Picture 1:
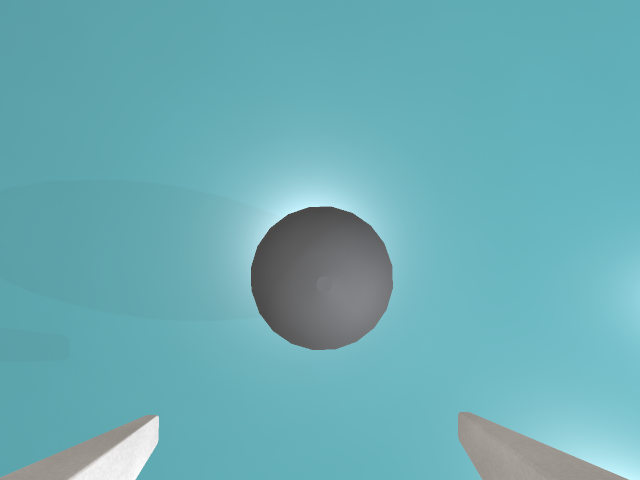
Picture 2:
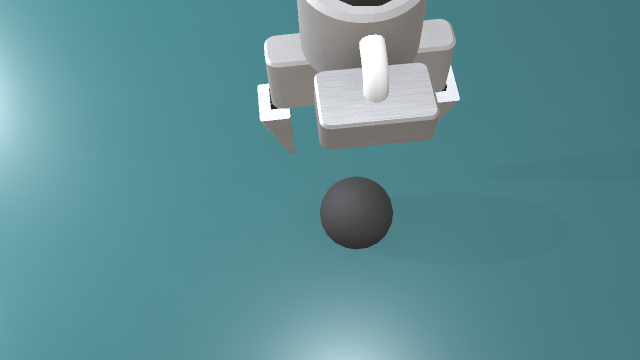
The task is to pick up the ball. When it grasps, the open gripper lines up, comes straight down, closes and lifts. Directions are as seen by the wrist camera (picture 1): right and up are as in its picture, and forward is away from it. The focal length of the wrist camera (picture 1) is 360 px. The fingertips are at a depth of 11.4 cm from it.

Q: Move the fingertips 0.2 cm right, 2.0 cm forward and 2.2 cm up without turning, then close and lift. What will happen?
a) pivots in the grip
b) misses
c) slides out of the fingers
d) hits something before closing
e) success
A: c

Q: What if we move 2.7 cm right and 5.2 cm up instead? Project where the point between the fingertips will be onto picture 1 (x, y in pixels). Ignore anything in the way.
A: (394, 262)

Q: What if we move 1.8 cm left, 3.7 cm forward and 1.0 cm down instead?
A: (270, 404)

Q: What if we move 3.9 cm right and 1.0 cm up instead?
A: (434, 393)
